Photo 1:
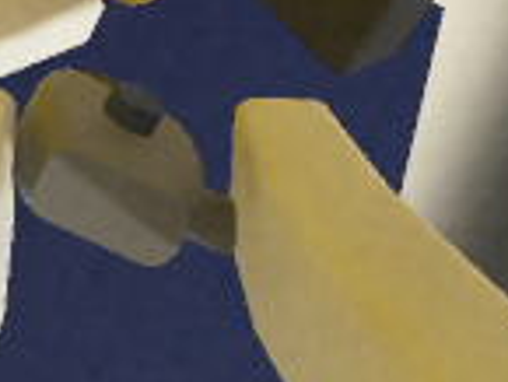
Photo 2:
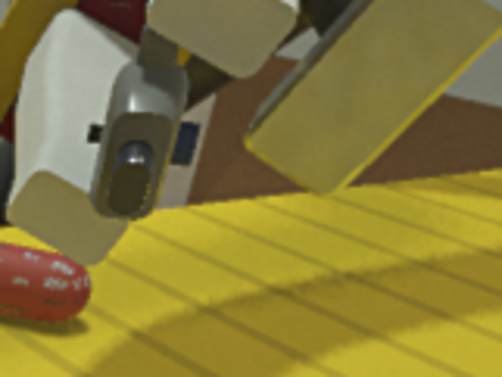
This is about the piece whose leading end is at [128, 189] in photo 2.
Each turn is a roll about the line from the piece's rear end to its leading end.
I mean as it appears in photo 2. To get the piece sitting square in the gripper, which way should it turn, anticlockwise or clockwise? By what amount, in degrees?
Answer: 24° clockwise
